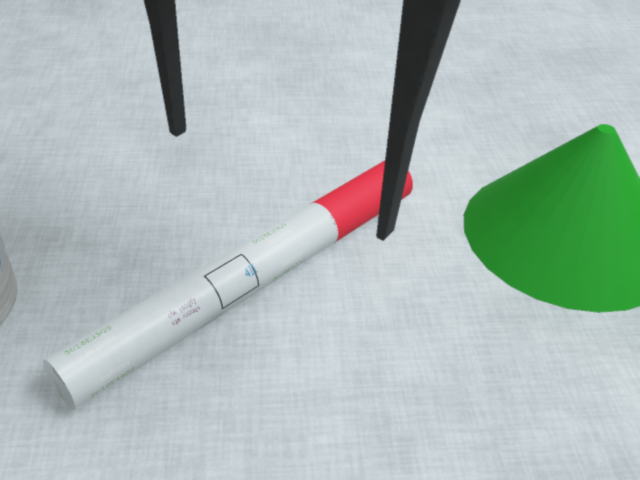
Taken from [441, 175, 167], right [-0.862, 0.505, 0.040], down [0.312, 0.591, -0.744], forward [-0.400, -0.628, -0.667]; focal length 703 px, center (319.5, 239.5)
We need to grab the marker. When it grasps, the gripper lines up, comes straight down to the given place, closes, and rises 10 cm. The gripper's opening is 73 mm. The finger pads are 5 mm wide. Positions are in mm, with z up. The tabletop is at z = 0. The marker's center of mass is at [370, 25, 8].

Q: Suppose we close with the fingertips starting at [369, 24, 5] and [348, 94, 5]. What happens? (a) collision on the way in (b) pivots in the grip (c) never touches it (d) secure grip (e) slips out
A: a
